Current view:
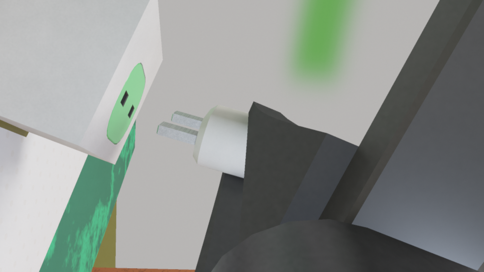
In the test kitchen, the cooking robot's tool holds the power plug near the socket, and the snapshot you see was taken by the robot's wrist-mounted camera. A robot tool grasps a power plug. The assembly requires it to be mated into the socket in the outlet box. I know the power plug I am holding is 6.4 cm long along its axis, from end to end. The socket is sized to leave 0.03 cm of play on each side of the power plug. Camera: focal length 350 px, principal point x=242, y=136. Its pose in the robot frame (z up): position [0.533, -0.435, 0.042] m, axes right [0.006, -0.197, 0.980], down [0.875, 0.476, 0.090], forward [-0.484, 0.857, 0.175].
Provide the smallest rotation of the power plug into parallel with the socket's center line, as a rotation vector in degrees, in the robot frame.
[-8, 2, 2]
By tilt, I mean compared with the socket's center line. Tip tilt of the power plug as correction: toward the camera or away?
As correction, the tip should be tilted 6.3° toward the camera.
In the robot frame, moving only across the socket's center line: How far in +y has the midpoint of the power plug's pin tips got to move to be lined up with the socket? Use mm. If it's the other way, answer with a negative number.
-0.1
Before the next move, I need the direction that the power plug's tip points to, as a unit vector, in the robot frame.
[-0.24, 0.05, -0.97]
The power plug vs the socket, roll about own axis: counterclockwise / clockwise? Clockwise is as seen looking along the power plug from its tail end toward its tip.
Counterclockwise
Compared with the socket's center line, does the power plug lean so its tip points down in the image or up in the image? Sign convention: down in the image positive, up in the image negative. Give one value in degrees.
5.9
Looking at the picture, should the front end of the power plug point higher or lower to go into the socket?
higher
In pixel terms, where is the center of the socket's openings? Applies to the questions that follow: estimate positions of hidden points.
x=128, y=105
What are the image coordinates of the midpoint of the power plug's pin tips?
x=166, y=121
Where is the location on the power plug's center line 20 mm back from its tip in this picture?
x=211, y=133
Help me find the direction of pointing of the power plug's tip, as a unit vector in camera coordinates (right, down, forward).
[-0.96, -0.27, -0.01]
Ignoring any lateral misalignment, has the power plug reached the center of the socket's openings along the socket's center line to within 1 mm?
No
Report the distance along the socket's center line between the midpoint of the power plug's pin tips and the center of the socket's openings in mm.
17.4 mm
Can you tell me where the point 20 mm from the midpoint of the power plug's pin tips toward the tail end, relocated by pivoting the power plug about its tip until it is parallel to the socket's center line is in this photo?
x=209, y=138
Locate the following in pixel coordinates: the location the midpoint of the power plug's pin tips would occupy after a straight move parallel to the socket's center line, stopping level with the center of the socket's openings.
x=128, y=105
